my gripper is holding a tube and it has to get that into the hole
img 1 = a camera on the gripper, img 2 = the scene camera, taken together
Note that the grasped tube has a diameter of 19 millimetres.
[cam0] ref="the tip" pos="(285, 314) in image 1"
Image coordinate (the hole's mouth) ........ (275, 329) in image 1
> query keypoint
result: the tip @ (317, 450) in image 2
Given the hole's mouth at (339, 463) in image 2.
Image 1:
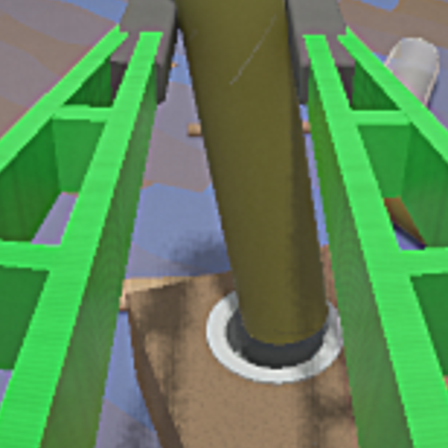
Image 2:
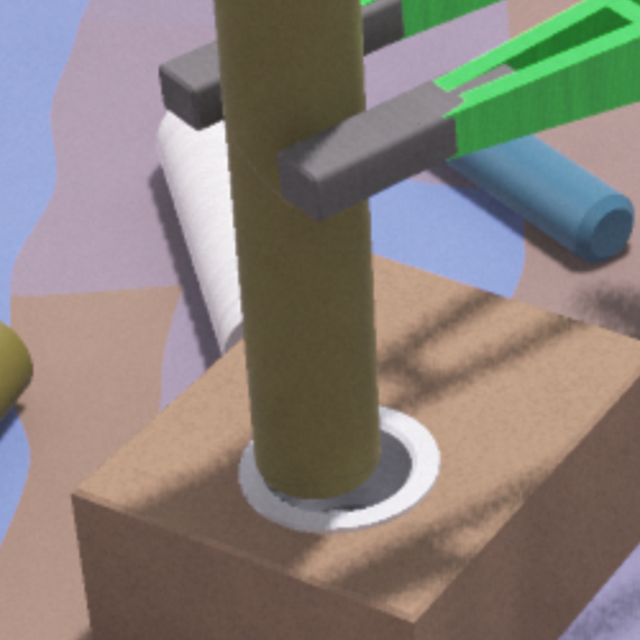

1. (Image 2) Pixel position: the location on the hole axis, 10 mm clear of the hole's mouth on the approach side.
(335, 411)

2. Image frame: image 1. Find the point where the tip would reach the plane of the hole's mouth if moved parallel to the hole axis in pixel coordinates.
(284, 321)

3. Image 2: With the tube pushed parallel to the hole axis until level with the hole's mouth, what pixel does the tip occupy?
(318, 463)

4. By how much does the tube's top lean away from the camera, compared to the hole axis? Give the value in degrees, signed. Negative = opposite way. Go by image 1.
+4

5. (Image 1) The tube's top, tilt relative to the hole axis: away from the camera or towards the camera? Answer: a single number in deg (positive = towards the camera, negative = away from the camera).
-4

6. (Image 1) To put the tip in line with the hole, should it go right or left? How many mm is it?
left, 1.8 mm

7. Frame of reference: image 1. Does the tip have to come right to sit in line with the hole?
no

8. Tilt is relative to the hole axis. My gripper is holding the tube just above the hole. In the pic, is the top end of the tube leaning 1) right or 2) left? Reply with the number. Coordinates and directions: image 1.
2

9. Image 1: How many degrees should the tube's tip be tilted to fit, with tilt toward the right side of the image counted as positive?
-11°

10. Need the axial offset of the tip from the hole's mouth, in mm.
2.4 mm

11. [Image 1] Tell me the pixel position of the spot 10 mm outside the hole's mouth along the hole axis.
(278, 299)

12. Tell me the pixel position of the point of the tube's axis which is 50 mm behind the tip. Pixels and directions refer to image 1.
(250, 119)

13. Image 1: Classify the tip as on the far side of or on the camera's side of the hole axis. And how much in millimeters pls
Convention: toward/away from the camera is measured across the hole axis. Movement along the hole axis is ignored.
far side, 2.5 mm

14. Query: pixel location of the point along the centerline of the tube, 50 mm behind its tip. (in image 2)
(302, 219)

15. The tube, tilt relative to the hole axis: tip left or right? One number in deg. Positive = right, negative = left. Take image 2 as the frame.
-1

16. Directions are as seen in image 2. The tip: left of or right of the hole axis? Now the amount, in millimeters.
left, 3.1 mm

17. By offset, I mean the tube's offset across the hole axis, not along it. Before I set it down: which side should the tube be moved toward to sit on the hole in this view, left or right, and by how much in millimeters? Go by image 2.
Right, 3.1 millimeters
